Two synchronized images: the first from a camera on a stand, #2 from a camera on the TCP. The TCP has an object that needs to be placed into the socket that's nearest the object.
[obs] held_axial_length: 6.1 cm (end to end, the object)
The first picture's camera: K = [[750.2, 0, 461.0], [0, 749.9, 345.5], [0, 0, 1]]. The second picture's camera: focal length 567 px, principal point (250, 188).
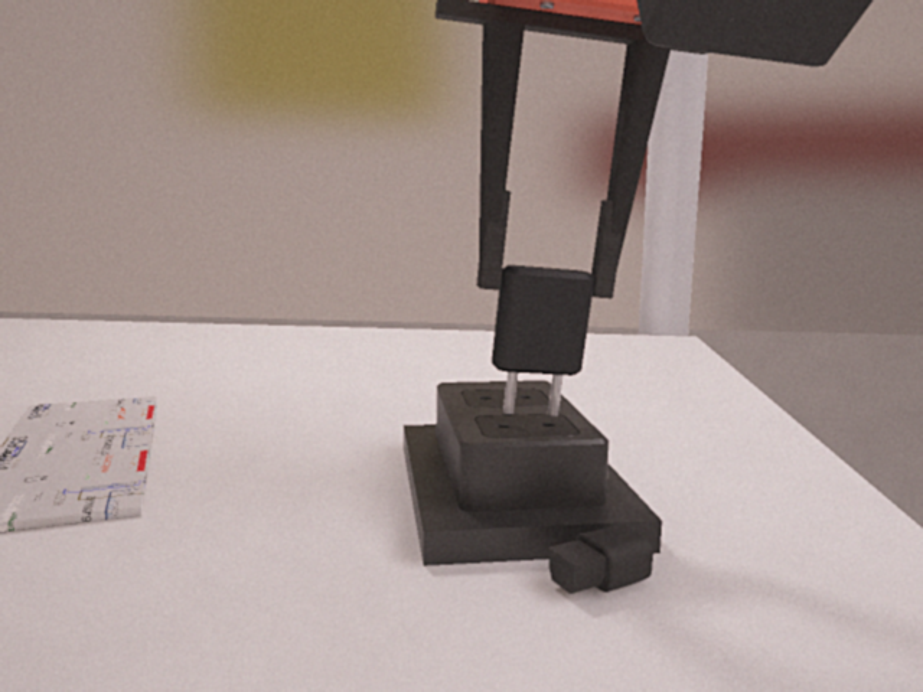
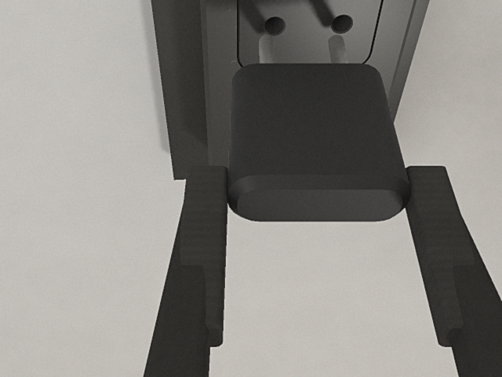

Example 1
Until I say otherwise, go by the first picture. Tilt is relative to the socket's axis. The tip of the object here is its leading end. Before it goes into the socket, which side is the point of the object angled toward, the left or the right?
It's angled toward the left.

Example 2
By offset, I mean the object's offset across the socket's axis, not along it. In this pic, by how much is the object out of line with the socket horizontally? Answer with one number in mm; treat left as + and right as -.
-1.8 mm

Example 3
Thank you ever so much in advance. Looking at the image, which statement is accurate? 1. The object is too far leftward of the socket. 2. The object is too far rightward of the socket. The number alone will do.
2

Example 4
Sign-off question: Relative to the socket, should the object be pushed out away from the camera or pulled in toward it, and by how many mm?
In toward the camera, 2.7 mm

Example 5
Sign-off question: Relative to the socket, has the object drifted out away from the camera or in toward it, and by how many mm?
Out away from the camera, 2.7 mm

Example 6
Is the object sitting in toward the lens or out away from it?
out

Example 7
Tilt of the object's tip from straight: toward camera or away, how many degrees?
Away, 2°

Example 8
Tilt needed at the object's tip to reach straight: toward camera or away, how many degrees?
Toward, 2°
